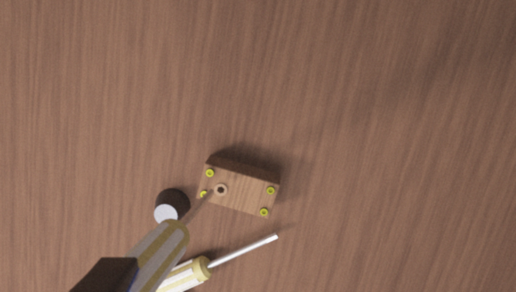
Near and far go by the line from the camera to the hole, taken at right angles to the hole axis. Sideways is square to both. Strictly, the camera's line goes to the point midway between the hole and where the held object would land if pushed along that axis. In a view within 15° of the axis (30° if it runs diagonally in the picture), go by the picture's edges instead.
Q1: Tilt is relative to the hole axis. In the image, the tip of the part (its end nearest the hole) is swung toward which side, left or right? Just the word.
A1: right
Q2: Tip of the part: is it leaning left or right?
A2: Right.
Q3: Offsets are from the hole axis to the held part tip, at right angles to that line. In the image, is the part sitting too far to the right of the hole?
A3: No
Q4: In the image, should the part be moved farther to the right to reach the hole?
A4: Yes
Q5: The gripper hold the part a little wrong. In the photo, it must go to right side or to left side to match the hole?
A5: Right side
